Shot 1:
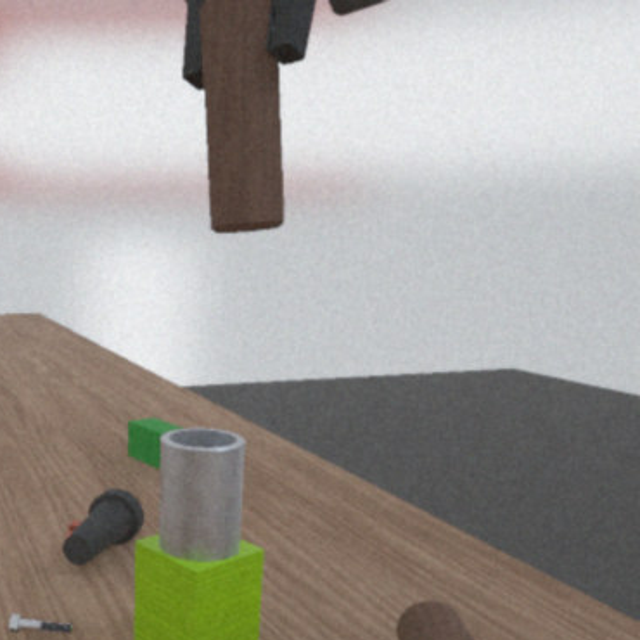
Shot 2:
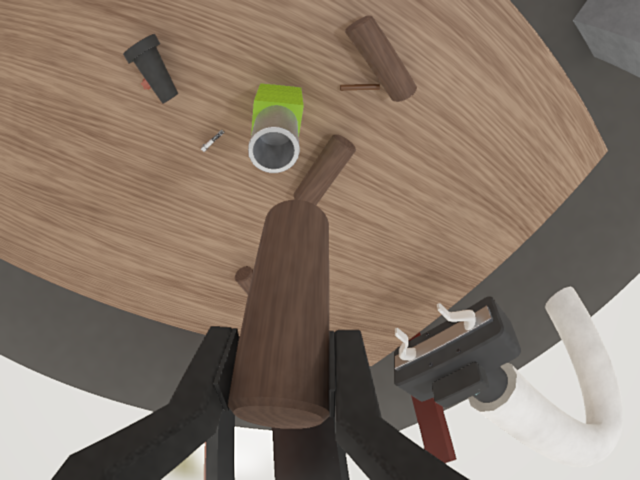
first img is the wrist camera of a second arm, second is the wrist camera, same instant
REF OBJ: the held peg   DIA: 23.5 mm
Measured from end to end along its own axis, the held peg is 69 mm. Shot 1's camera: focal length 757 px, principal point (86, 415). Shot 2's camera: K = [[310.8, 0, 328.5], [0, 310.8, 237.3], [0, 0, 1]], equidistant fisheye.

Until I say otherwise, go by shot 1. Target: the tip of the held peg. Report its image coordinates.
(247, 230)

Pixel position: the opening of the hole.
(202, 438)

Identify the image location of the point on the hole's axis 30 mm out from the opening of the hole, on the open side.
(205, 353)

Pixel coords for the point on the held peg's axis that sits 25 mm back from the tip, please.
(244, 149)

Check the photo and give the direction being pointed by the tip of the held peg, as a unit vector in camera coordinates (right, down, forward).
[0.07, 0.99, 0.15]

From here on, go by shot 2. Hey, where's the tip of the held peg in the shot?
(297, 223)

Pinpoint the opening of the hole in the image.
(273, 151)

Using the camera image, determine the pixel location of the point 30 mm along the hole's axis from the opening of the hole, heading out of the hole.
(271, 178)

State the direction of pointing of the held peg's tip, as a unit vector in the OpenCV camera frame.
[0.00, -0.67, 0.74]

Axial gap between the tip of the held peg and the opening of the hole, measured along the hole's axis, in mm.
70.6 mm

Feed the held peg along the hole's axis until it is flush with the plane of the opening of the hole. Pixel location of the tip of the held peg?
(293, 142)

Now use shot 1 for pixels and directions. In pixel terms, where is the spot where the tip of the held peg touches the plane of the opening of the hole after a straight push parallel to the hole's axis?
(237, 441)

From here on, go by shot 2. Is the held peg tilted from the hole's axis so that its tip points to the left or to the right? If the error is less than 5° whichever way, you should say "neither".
right

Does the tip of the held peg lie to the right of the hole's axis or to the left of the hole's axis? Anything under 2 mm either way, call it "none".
right

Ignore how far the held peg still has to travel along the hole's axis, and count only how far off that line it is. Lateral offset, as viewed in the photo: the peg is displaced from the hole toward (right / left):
Right

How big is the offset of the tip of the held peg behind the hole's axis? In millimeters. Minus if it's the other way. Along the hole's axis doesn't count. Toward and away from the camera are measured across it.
-5.5

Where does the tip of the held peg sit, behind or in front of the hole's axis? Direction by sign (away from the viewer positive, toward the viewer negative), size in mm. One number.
-5.5
